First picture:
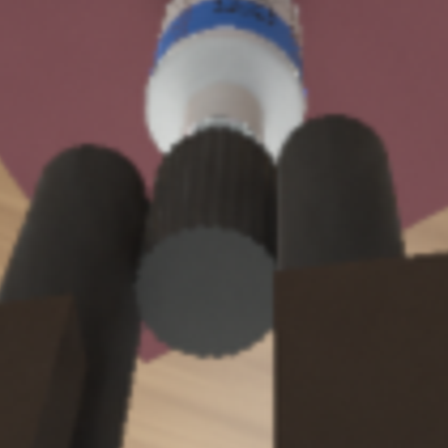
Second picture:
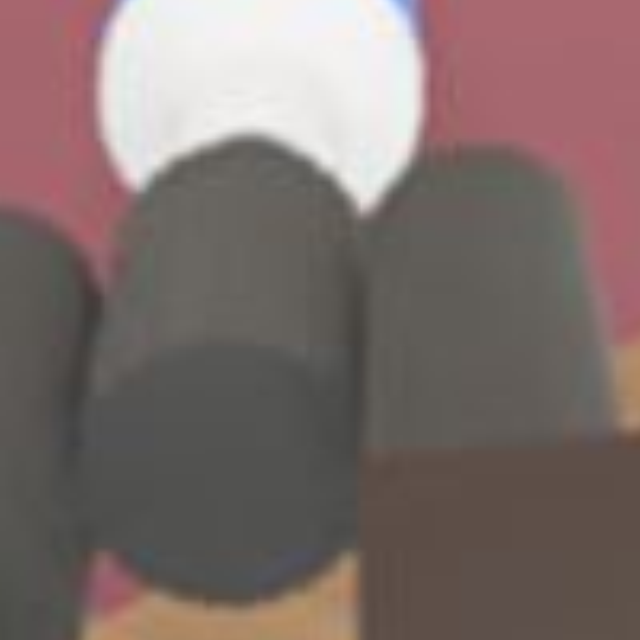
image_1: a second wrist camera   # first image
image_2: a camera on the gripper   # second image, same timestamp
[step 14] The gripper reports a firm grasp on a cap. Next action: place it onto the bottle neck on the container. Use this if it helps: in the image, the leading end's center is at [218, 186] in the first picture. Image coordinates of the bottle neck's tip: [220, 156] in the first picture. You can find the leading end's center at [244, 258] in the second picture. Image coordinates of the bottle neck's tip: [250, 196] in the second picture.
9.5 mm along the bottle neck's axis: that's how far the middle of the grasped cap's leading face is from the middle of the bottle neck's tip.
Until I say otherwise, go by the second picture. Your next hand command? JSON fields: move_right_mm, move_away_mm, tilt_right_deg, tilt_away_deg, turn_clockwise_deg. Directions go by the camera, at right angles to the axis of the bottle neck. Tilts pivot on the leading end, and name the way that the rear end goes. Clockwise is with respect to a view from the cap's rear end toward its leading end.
{"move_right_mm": 0.1, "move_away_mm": 0.0, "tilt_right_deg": 0, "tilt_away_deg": 0, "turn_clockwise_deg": 0}
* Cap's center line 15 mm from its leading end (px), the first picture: [213, 240]
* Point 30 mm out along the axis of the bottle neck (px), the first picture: [211, 262]
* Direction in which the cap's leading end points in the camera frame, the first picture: [0.03, -0.31, 0.95]
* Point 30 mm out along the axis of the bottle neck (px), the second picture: [232, 412]
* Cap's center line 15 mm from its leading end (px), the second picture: [234, 367]
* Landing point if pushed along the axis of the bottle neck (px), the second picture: [249, 197]
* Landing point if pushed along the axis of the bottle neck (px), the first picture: [221, 156]
